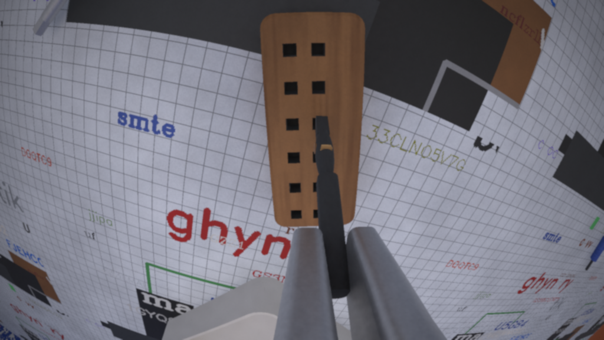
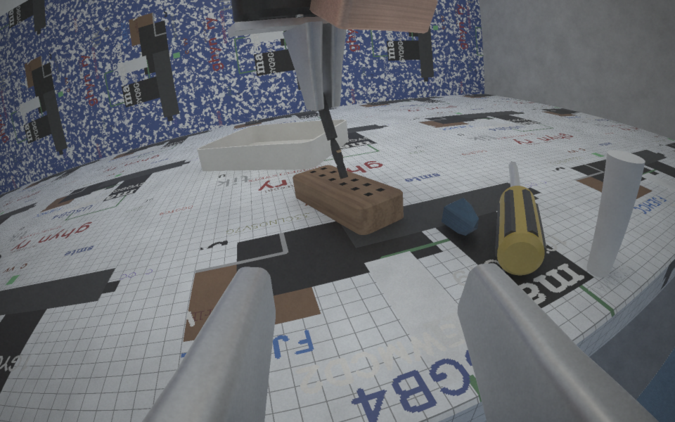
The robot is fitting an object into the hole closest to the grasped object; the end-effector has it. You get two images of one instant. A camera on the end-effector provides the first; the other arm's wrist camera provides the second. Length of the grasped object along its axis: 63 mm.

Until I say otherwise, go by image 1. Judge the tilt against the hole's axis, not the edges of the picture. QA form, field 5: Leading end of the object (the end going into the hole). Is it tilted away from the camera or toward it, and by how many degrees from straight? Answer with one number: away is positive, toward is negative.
-20°
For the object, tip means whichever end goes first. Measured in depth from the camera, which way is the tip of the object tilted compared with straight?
Toward the camera
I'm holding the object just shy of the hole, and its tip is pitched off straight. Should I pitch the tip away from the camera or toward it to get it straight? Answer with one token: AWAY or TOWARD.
AWAY
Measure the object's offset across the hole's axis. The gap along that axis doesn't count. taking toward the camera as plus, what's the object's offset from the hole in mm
+3 mm
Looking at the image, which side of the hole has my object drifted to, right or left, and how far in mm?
Right, 1 mm
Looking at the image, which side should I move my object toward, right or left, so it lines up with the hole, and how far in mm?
Left, 1 mm
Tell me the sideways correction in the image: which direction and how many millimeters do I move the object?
Left, 1 mm
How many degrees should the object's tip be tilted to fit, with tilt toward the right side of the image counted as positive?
-6°
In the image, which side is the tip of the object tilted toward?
Right
